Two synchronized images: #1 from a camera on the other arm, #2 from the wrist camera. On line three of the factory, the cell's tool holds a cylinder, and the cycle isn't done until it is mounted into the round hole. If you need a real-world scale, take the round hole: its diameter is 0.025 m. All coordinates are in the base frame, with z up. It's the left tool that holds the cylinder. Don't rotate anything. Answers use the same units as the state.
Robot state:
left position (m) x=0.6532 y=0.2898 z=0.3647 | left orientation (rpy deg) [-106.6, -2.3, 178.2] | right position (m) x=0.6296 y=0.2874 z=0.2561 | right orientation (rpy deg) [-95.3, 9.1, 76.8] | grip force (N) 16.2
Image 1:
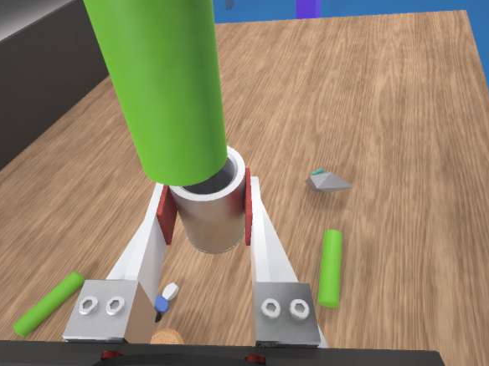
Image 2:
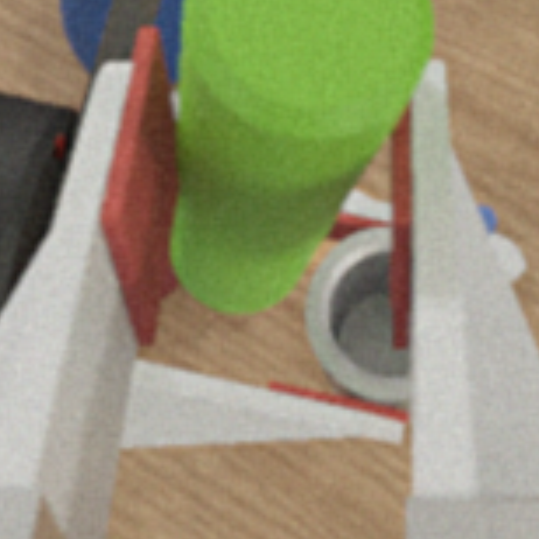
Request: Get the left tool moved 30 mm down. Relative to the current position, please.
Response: x=0.0000 y=0.0000 z=-0.0300
